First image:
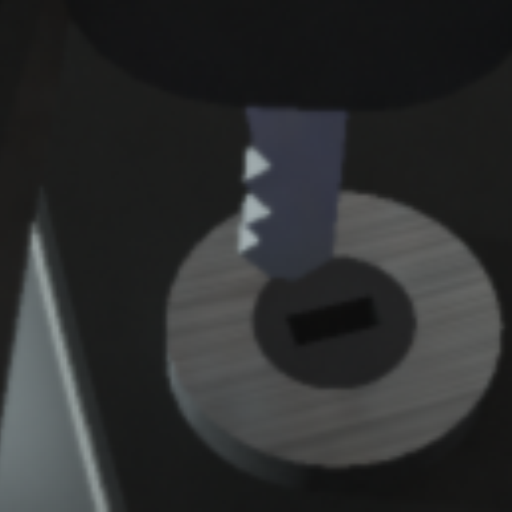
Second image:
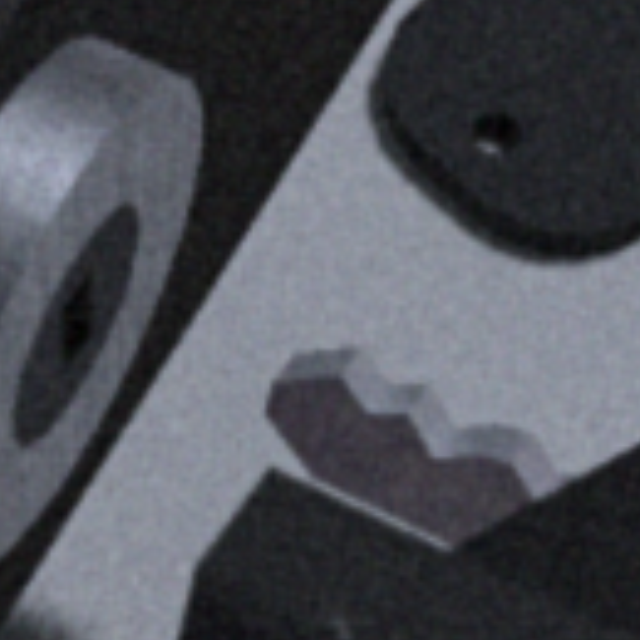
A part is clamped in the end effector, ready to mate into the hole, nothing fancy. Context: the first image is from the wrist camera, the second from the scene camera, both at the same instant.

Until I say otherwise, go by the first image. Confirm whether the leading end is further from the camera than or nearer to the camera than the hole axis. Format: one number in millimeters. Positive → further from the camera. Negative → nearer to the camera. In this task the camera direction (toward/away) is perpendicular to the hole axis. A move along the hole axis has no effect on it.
-2.2
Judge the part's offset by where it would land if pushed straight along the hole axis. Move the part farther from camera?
Yes
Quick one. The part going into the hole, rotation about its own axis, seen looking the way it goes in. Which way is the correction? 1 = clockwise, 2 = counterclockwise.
2
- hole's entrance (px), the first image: (334, 320)
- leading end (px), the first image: (284, 264)
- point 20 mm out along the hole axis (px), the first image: (350, 168)
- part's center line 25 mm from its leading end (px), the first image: (296, 30)
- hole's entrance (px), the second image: (76, 325)
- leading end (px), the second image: (279, 383)
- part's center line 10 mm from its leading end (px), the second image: (476, 478)
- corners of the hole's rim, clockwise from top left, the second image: (91, 263), (90, 341), (61, 387), (61, 309)
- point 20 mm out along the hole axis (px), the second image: (457, 507)
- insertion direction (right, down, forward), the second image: [-0.87, -0.38, 0.32]
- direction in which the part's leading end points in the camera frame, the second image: [-0.87, -0.38, 0.32]
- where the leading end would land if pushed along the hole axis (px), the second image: (70, 284)
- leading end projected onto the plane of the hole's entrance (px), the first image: (280, 340)
